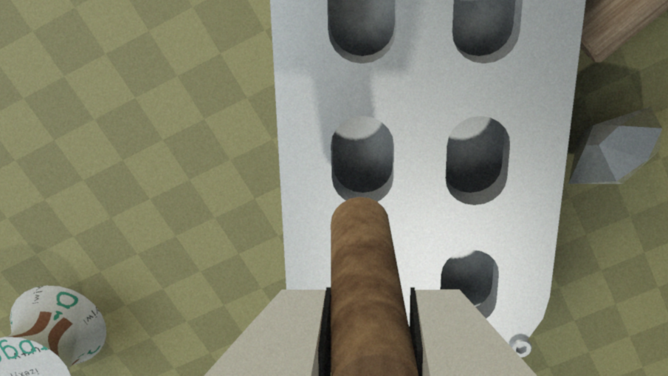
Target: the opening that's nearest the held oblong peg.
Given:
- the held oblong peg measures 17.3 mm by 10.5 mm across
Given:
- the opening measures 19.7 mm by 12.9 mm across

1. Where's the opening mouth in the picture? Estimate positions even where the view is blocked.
[362, 161]

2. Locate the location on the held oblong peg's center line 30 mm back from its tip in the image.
[369, 341]

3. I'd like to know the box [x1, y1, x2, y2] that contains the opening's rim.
[330, 116, 394, 204]

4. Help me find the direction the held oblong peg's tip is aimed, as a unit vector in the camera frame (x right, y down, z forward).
[-0.06, -0.36, 0.93]

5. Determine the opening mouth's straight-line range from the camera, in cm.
13.6 cm

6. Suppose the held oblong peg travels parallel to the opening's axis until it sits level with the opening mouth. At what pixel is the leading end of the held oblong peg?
[361, 192]

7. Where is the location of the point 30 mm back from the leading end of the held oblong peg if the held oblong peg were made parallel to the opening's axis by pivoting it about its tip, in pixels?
[356, 345]

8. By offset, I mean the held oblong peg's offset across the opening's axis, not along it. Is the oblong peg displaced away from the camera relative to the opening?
Yes

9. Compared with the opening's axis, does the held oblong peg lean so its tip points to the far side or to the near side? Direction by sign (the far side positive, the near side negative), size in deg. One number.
1

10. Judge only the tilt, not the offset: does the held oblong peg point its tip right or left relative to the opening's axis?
left
